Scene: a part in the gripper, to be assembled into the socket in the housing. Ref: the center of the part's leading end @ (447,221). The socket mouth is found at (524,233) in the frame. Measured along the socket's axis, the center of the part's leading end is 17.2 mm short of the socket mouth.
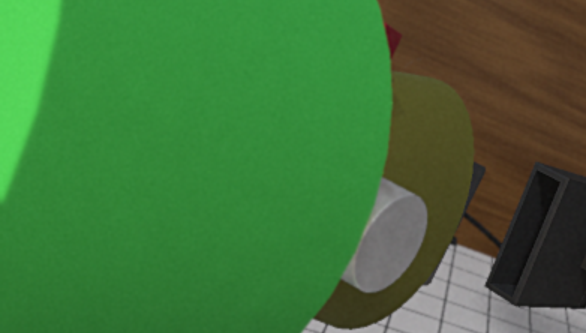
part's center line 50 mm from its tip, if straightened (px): (117,165)
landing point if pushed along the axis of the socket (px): (513,232)
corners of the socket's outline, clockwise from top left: (536,169), (560,182), (512,297), (489,283)
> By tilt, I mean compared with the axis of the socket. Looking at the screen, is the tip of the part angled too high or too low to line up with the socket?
Too low
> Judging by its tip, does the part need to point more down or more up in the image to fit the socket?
up
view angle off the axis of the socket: 38 degrees
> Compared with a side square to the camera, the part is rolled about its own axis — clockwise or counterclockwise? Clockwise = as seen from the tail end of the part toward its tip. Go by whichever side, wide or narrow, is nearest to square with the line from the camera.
clockwise
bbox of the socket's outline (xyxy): [489, 169, 560, 297]
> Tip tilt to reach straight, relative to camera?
17° toward the camera.
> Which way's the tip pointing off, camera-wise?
Away from the camera.
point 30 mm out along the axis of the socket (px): (398,212)
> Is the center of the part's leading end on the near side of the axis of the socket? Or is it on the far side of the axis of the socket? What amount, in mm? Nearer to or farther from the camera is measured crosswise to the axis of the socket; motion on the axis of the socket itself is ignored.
far side, 2.5 mm
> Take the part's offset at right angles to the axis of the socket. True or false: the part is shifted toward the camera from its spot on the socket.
False
